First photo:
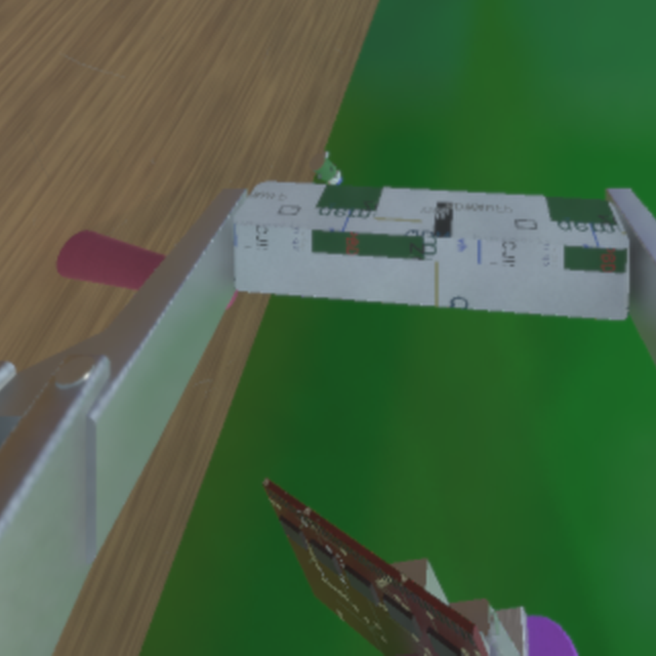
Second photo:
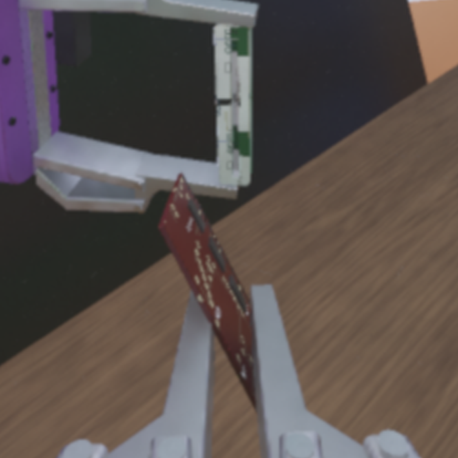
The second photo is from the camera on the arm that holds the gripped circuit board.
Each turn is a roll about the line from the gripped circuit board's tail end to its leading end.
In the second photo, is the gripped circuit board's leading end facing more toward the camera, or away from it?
away
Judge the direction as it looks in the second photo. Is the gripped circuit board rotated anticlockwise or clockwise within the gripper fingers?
anticlockwise
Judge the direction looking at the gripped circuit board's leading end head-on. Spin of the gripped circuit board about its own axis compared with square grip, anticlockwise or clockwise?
clockwise
